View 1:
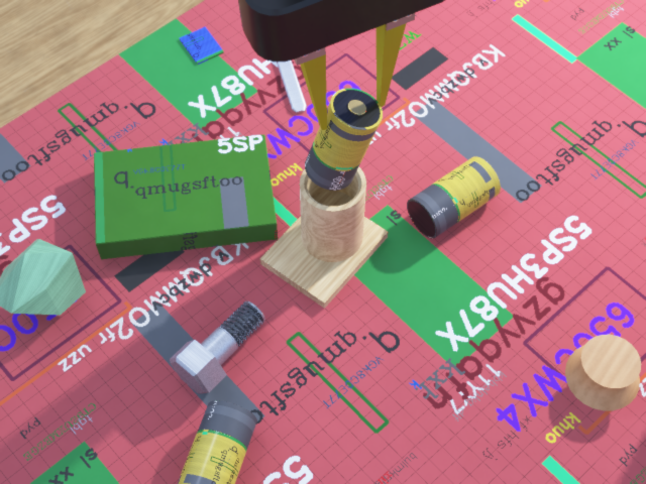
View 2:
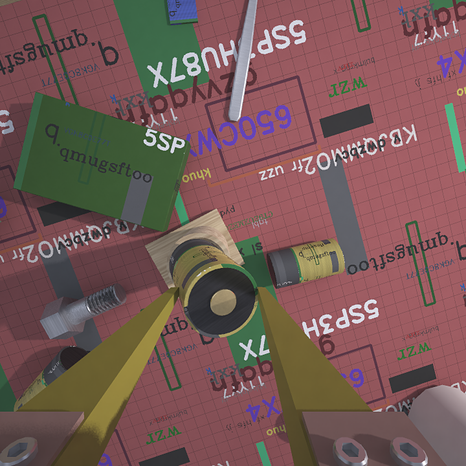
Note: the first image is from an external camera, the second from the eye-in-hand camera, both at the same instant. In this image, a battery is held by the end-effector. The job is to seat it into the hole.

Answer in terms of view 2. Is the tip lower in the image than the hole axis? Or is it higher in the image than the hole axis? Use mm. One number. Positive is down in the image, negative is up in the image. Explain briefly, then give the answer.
Tip at (195, 264), hole at (199, 265)
Gap along the axis ≈ 11.4 mm
Pushed straight in, it lands at (197, 260)
Its miss has a component of 4.6 px up in the image
Scale that way ≈ 1.45 px/mm
Offset = 4.6 / 1.45 = 3.2 mm
=> -3.2
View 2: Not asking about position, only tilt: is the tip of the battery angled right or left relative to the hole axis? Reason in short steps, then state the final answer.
Tip at (195, 264)
50 mm back along its center line: (216, 292)
If it were straight, that would be at (185, 288)
The difference has a component of 29.9 px right
At about 2.21 px/mm, that's 29.9 / 2.21 = 13.5 mm
Its rear end leans asin(13.5 / 50) = 16° that way, so its tip points left
=> left
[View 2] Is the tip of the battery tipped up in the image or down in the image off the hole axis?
up
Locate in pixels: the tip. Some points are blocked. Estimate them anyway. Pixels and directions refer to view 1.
(329, 170)
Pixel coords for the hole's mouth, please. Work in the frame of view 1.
(332, 183)
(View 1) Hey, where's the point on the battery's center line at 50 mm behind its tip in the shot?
(351, 120)
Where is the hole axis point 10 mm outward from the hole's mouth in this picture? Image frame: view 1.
(333, 174)
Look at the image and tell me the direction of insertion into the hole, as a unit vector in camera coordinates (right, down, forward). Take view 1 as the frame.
[0.00, 0.53, 0.85]
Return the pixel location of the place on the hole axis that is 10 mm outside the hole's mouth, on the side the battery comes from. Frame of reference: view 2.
(198, 268)
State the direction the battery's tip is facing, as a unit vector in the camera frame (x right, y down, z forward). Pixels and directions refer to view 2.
[-0.32, -0.15, 0.93]
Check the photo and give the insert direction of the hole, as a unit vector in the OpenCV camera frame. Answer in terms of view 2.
[-0.05, -0.10, 0.99]
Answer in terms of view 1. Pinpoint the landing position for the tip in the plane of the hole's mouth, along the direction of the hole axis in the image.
(328, 180)
